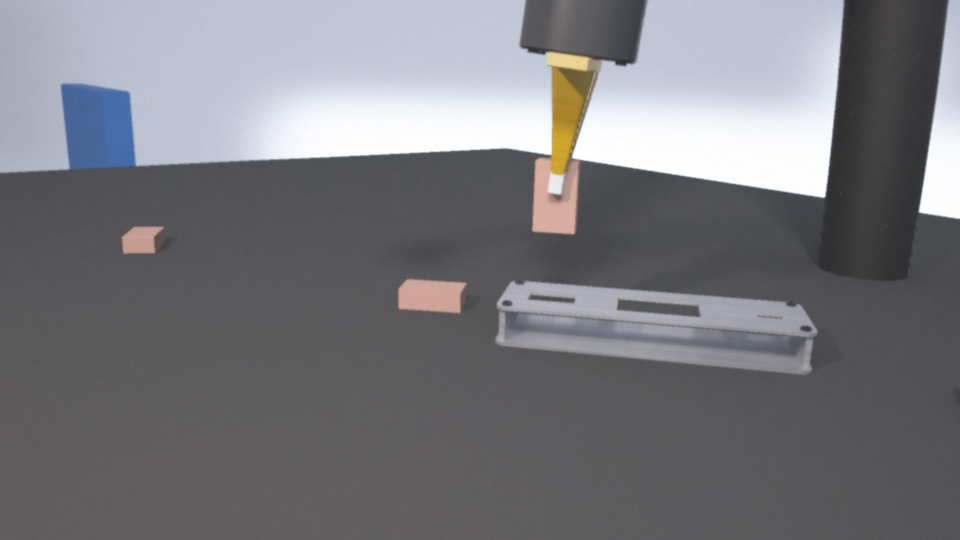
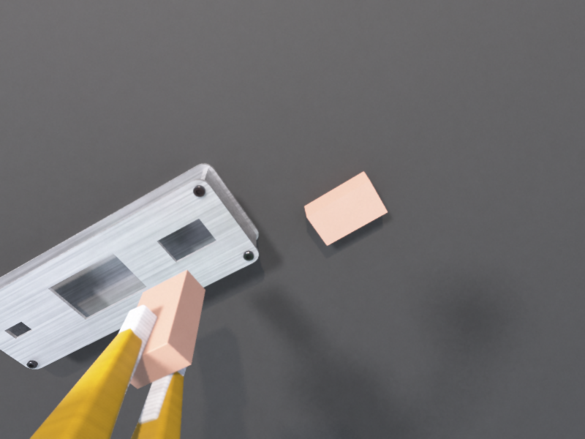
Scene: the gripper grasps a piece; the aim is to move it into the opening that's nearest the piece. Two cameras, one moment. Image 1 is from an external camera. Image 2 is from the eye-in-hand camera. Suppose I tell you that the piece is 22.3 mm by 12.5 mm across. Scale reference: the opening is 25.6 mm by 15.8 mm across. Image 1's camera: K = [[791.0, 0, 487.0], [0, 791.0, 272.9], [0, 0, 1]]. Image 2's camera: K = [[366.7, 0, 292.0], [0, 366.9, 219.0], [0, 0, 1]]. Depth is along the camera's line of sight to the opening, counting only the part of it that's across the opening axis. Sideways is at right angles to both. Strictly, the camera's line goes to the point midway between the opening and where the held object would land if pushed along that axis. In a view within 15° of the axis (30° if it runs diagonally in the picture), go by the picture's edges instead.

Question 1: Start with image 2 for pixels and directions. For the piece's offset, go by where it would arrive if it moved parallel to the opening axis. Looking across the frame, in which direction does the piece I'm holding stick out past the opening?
To the right.
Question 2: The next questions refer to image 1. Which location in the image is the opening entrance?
[552, 297]
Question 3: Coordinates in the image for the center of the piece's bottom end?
[554, 230]
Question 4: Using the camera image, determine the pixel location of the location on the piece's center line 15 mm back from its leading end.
[556, 203]
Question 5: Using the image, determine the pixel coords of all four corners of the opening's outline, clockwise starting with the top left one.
[531, 291], [576, 295], [574, 303], [527, 299]
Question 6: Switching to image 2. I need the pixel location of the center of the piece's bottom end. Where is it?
[174, 290]
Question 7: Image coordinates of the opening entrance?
[187, 241]
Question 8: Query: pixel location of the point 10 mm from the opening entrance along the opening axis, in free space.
[183, 252]
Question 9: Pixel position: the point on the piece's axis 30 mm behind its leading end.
[157, 347]
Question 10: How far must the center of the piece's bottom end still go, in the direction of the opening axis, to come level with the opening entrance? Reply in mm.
37.5 mm
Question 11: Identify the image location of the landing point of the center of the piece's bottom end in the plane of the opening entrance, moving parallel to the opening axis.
[189, 241]
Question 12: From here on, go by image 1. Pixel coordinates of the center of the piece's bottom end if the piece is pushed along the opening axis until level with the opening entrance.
[551, 297]
